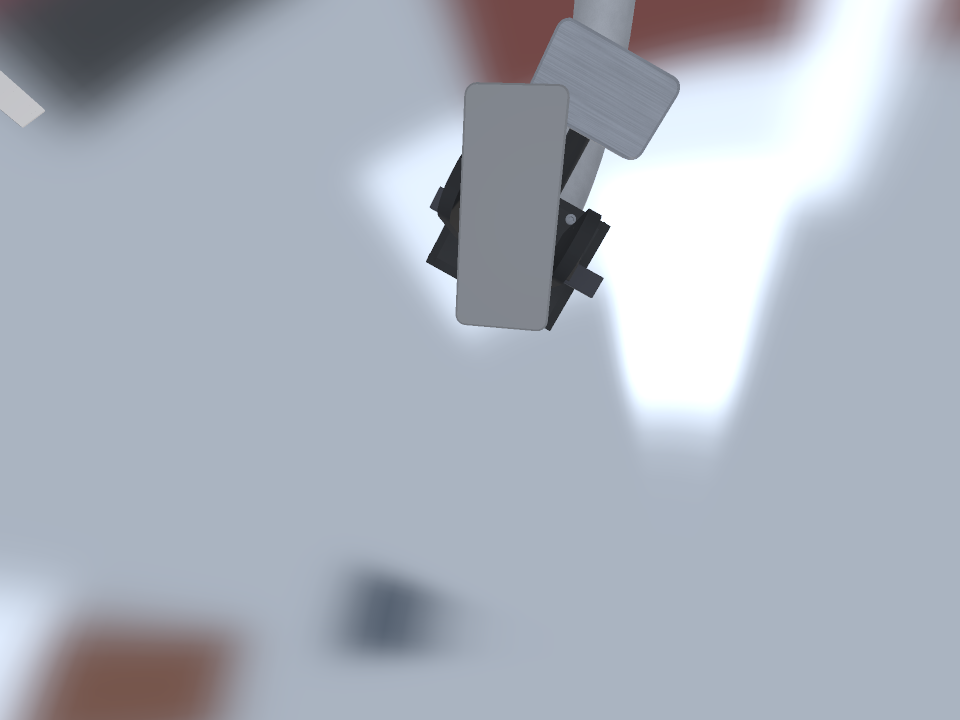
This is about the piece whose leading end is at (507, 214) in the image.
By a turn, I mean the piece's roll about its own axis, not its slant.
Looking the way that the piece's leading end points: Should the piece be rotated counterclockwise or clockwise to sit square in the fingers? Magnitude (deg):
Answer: Counterclockwise, 25 deg

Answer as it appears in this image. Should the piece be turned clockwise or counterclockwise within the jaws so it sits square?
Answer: Clockwise
